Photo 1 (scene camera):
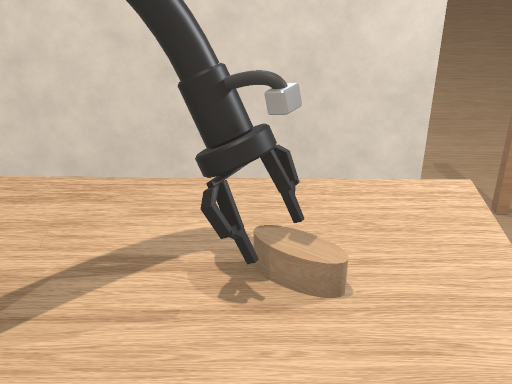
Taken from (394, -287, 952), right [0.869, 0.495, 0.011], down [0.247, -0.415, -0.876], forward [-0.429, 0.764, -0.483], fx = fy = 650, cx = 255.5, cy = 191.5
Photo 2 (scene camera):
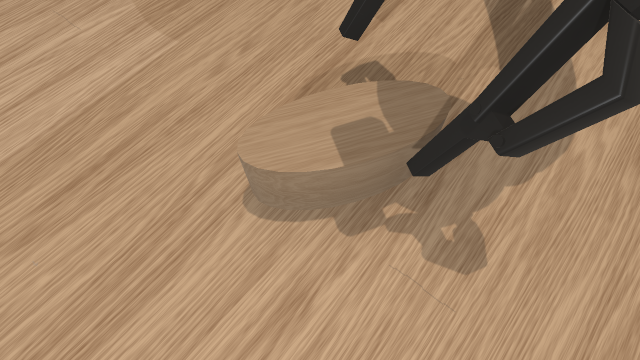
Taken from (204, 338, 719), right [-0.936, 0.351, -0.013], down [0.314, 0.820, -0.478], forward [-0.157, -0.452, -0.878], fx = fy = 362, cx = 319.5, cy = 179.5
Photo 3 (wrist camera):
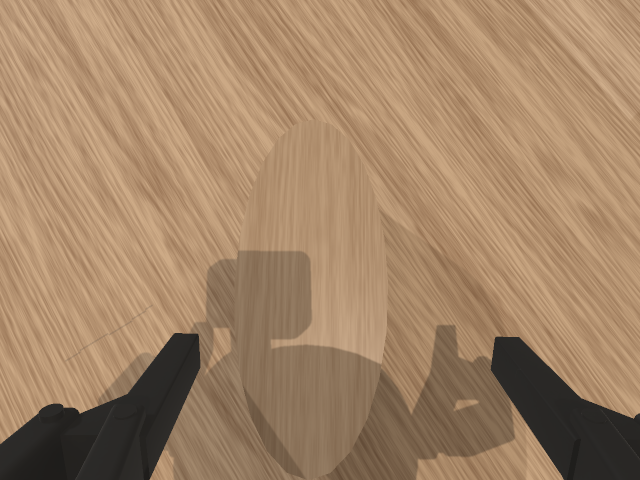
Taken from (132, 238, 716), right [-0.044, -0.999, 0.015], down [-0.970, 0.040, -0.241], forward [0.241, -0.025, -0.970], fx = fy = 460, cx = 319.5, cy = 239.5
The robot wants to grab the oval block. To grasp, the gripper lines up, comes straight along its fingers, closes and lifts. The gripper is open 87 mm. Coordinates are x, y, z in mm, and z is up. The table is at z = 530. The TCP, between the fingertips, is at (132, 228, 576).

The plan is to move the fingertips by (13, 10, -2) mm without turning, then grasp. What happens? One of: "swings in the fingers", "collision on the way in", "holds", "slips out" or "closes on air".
holds
